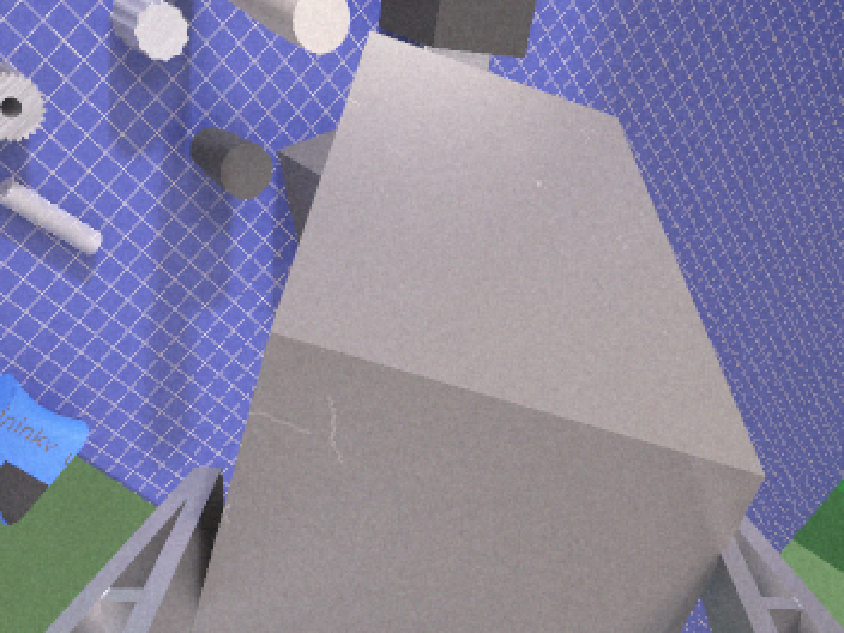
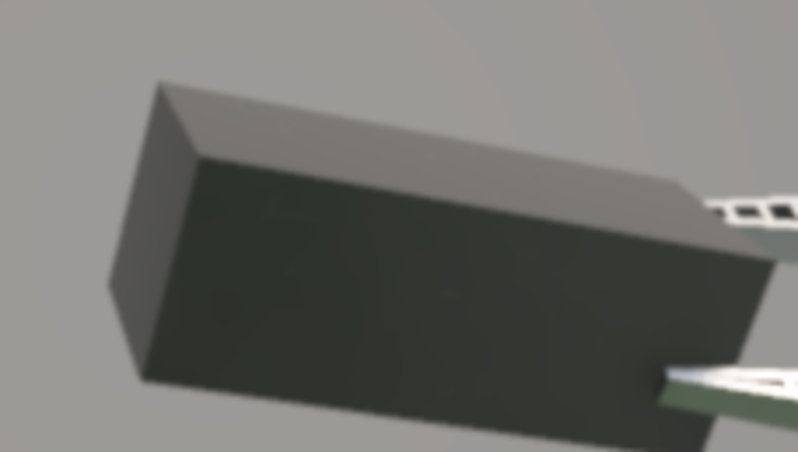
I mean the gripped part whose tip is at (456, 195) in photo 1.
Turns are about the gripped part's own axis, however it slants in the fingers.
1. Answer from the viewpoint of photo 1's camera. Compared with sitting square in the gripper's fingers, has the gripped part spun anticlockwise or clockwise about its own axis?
clockwise
